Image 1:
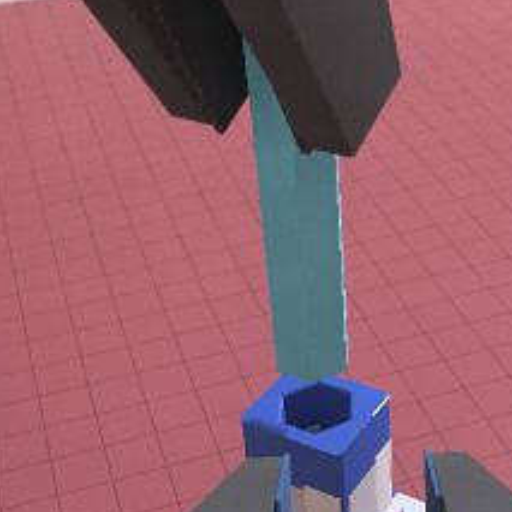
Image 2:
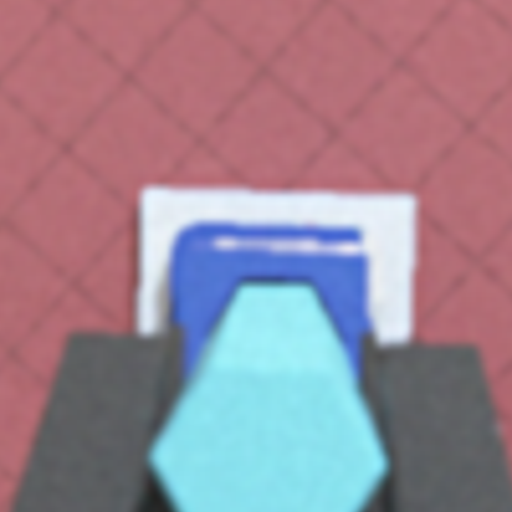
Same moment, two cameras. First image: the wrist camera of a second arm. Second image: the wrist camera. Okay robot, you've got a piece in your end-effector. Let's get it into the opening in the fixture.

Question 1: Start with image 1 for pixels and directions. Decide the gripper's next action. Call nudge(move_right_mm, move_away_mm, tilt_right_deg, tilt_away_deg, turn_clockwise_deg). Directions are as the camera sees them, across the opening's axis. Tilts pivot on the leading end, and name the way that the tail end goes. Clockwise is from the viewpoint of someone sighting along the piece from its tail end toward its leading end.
nudge(-0.1, -0.1, 0, 0, 0)
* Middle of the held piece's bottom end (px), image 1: [312, 359]
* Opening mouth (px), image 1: [315, 406]
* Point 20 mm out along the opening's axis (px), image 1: [307, 298]
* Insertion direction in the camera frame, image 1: [0.03, 0.80, 0.59]
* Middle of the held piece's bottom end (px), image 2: [274, 345]
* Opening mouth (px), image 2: [274, 339]
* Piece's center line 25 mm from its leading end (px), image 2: [272, 371]
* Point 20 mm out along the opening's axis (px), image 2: [273, 357]
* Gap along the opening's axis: 8.9 mm
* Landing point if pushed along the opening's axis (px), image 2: [274, 338]
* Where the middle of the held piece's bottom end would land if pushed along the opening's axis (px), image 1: [316, 406]
